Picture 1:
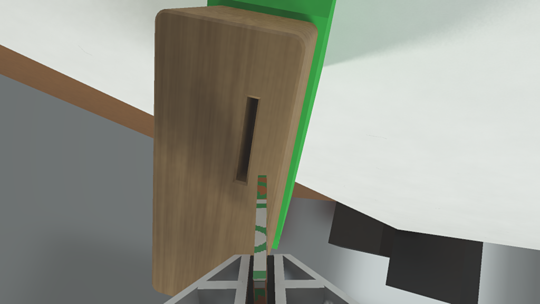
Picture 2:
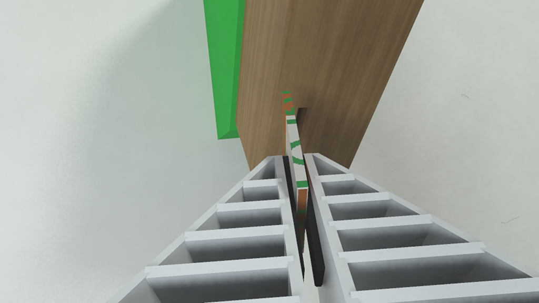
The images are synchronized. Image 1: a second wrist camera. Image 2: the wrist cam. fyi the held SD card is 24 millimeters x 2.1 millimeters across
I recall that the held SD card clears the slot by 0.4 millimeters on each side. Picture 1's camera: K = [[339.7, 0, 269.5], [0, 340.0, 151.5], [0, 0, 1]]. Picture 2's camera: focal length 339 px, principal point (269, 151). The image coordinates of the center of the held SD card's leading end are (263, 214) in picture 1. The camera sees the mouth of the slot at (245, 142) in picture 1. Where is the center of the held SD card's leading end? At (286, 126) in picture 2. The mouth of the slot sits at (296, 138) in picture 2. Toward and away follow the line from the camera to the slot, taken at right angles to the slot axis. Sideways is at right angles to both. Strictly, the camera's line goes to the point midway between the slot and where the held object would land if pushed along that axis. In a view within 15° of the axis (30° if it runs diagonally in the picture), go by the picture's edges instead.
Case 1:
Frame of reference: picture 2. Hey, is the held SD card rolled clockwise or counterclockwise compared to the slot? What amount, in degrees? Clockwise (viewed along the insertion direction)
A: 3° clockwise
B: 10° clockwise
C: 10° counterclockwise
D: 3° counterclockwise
C
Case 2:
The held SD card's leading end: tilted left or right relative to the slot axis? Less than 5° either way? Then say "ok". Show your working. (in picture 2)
Leading end at (286, 126)
30 mm back along its center line: (299, 216)
If it were straight, that would be at (326, 216)
The difference has a component of 24.4 px left
At about 4.61 px/mm, that's 24.4 / 4.61 = 5.3 mm
Its rear end leans asin(5.3 / 30) = 10° that way, so its leading end points right
So: right
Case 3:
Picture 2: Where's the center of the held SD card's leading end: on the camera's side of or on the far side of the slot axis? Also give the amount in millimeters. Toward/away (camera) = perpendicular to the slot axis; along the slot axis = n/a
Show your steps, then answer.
Picture 2: leading end at (286, 126), slot at (296, 138)
Picture 1: leading end at (263, 214), slot at (245, 142)
Let g be the gap along the axis, d the offset away from picture 2's camera, and s the offset to the right in picture 2
s ≈ -1.3 mm
In picture 2 it looks -4.1 mm out along the axis: 0.75 g + 0.66 d + 0.01 s = -4.1
In picture 1 it looks 12.8 mm out along the axis: 0.46 g - 0.55 d + 0.7 s = 12.8
Solving: g = 9.5 mm, d = -17.0 mm
So: 17.0 mm to the camera's side
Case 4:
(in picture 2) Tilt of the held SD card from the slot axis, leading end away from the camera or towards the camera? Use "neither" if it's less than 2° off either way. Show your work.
If it were straight, the held SD card would be seen about 46° from end-on
It's seen about 40° from end-on
Its rear end leans 46 - 40 = 6° towards the camera, so its leading end points away from the camera
So: away
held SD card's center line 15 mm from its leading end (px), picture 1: (262, 257)
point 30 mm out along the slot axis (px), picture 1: (204, 203)
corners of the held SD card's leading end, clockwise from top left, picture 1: (257, 174), (266, 174), (267, 249), (260, 250)
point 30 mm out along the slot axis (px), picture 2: (330, 212)
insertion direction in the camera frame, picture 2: [-0.27, -0.70, 0.66]
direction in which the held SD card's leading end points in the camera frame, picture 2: [-0.06, -0.69, 0.72]
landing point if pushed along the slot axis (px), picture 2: (276, 105)
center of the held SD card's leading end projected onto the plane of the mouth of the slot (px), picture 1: (270, 195)
